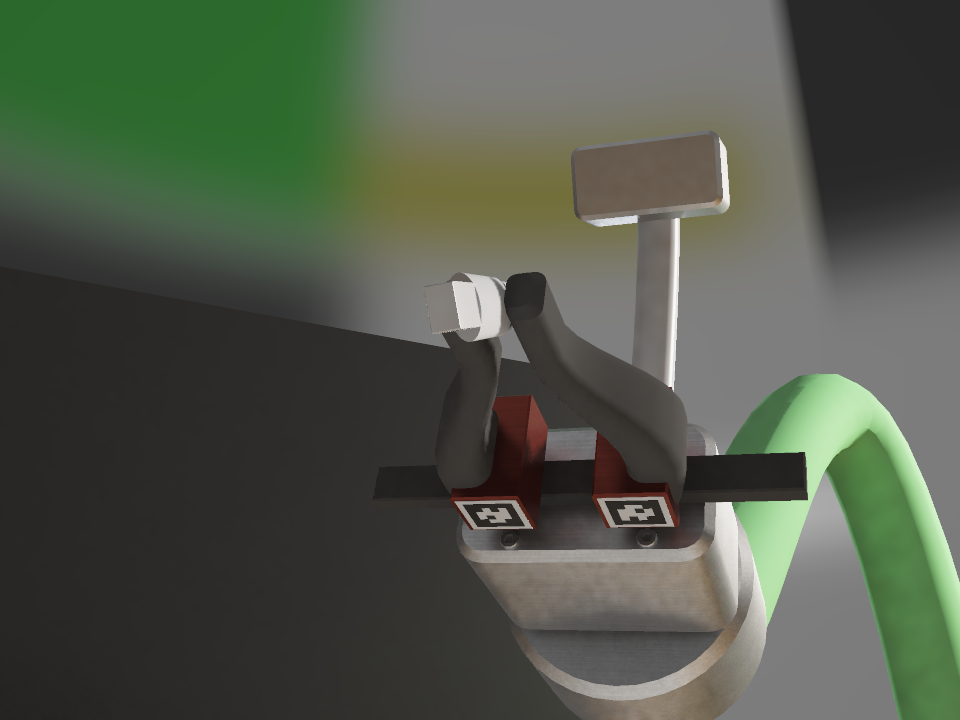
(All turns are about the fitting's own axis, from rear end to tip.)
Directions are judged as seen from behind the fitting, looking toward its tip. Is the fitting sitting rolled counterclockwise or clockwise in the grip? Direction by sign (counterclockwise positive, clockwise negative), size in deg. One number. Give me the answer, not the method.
-6
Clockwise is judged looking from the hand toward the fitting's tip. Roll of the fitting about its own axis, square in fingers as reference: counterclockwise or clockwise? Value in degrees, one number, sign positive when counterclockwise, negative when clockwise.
-6
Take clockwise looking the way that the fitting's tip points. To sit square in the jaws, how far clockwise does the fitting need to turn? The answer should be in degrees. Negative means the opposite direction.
-6
